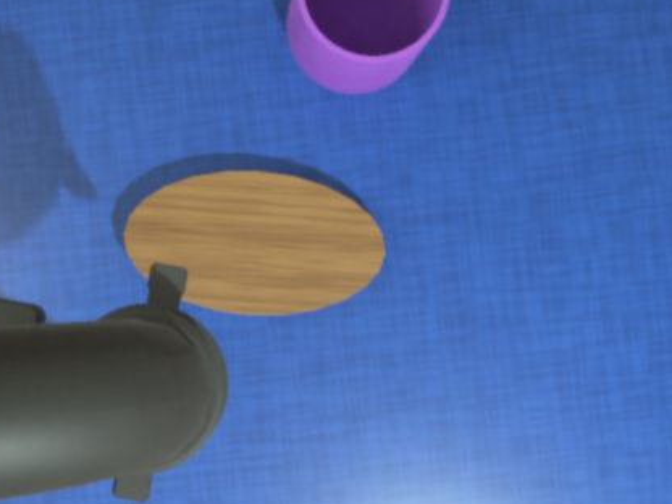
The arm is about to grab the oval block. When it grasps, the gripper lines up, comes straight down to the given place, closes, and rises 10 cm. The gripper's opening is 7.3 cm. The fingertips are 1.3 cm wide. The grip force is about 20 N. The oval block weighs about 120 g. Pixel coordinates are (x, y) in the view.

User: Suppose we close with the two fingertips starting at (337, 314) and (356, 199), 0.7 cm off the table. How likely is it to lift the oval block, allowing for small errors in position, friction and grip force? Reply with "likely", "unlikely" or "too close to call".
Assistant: too close to call
